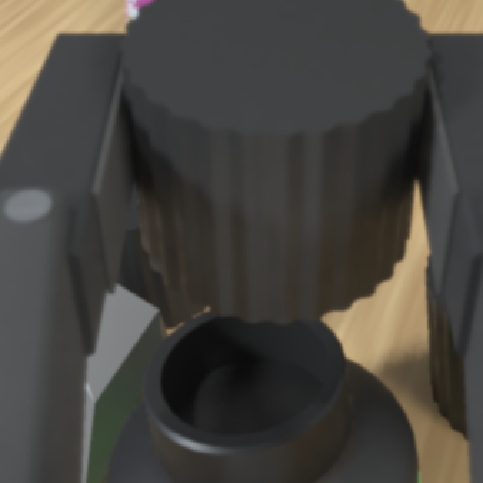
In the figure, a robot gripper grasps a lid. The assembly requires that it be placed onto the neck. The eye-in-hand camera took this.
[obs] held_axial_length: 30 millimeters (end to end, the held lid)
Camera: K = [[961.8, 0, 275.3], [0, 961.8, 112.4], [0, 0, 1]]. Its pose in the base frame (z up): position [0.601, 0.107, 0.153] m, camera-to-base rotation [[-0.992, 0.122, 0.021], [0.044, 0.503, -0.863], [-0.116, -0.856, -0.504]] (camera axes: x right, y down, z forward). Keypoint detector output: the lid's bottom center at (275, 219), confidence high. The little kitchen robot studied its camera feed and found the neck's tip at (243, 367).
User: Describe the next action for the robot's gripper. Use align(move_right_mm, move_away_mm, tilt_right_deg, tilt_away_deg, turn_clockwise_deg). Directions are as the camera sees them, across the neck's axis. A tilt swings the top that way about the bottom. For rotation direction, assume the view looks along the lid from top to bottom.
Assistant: align(-8.2, -1.0, -6, 8, 0)
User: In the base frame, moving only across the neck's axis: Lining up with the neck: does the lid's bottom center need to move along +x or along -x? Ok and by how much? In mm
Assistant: +x, 8.1 mm
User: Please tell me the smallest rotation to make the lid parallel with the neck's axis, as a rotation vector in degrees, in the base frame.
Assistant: [7, 6, 0]
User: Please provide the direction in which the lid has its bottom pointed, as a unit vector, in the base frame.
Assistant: [0.11, -0.13, -0.99]
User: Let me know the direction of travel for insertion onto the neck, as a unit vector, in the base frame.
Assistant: [0.00, 0.00, -1.00]
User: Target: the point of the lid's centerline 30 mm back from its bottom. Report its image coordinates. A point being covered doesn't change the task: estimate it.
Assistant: (275, 41)
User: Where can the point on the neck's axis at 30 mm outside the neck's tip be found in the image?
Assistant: (214, 210)
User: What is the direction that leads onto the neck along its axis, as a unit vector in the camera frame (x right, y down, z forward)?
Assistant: [0.12, 0.86, 0.50]
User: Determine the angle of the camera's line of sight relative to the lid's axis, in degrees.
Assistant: 46.2°
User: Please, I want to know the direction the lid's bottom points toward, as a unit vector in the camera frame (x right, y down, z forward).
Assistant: [0.00, 0.79, 0.61]
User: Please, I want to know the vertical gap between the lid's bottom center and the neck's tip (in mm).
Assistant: 26.0 mm
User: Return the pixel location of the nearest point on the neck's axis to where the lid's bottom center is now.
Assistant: (218, 233)
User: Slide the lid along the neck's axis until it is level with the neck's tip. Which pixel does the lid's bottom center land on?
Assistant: (295, 354)
